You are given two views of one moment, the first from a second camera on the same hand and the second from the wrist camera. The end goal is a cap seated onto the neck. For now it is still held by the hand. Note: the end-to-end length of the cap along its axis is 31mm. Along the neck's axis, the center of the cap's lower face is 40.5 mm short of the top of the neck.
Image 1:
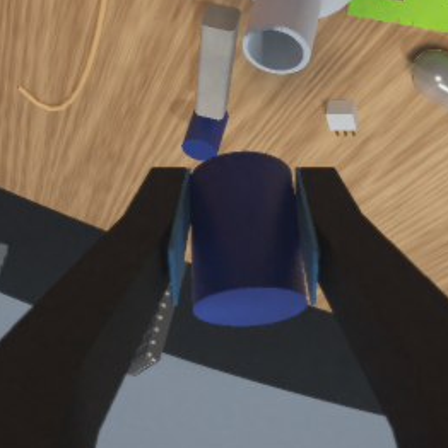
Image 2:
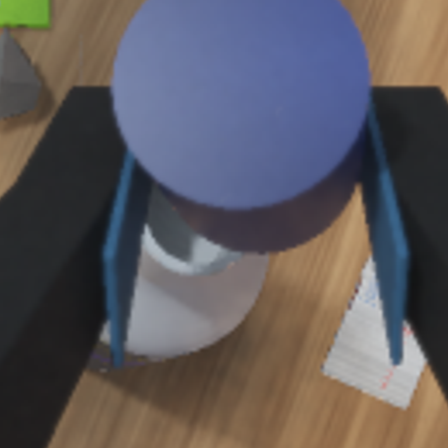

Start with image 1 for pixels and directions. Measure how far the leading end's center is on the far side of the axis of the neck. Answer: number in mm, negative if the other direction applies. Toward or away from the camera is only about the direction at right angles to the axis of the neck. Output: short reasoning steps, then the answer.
Image 1: leading end at (240, 179), neck at (275, 50)
Image 2: leading end at (259, 153), neck at (197, 211)
Let g be the gap along the axis, d the offset away from image 1's camera, and s the offset to the right in image 1
s ≈ 0.0 mm
In image 1 it looks 29.8 mm out along the axis: 0.73 g + 0.68 d = 29.8
In image 2 it looks -0.3 mm across the axis (down is positive): -0.63 d - 0.78 s = -0.3
Solving: g = 40.4 mm, d = 0.5 mm
Answer: 0.5
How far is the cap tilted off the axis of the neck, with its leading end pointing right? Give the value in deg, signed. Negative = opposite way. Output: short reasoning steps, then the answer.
Leading end at (240, 179)
30 mm back along its center line: (250, 304)
If it were straight, that would be at (208, 301)
The difference has a component of 40.9 px right
At about 4.93 px/mm, that's 40.9 / 4.93 = 8.3 mm
Its tail end leans asin(8.3 / 30) = 16° that way, so its leading end points left
Answer: -16
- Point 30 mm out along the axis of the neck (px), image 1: (250, 141)
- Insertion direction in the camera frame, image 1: [0.19, -0.81, 0.55]
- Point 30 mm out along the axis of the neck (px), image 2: (240, 173)
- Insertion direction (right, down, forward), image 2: [-0.27, 0.26, 0.93]
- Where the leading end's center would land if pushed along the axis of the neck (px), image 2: (197, 209)
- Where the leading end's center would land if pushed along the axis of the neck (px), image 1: (275, 51)
